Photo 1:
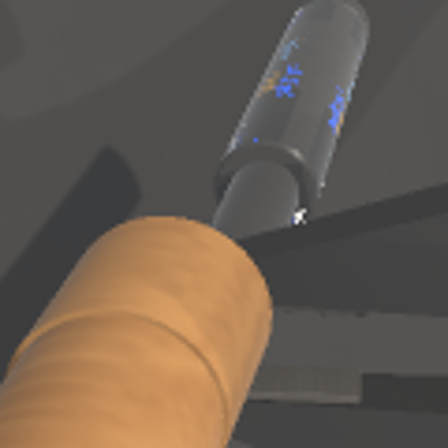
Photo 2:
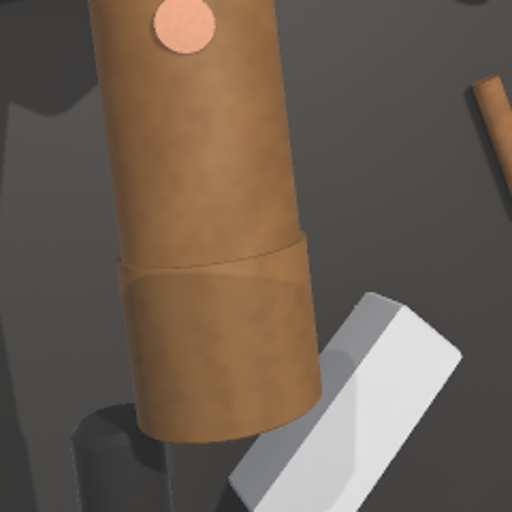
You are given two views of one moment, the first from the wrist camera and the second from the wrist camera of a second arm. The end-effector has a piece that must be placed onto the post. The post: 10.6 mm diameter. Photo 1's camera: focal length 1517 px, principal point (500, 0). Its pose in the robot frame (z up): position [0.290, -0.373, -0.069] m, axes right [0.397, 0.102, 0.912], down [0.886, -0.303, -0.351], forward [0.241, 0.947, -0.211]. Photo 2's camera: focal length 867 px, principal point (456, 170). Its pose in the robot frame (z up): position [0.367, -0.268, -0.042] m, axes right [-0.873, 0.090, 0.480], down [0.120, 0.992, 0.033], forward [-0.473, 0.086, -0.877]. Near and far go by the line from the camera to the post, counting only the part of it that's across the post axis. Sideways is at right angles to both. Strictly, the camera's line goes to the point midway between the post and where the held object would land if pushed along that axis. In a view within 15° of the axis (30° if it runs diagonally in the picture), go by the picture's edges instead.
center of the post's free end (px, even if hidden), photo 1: (174, 419)
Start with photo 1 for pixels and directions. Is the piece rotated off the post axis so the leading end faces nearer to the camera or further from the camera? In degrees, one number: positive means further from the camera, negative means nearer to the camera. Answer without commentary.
-3
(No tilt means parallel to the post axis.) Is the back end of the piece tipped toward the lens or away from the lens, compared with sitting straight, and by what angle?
Away from the lens, 3°
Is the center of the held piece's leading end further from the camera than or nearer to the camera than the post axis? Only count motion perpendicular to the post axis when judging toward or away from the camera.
nearer
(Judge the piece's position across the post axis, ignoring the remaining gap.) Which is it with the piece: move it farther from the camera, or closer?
Move it farther from the camera, 13.1 mm.
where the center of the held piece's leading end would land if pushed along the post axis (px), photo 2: (233, 412)
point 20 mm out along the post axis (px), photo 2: (98, 259)
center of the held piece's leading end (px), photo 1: (171, 307)
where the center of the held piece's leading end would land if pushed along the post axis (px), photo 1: (173, 304)
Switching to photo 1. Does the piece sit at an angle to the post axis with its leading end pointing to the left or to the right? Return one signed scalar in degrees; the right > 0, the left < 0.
2
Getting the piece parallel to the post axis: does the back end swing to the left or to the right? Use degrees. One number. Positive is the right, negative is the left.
2
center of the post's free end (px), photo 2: (116, 418)
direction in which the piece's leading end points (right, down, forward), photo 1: [0.06, -0.30, 0.95]
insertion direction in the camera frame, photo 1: [0.00, -0.26, 0.96]
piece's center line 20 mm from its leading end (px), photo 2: (213, 244)
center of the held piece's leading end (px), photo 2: (232, 405)
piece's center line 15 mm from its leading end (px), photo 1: (130, 383)
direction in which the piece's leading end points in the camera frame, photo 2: [0.08, 0.99, 0.13]
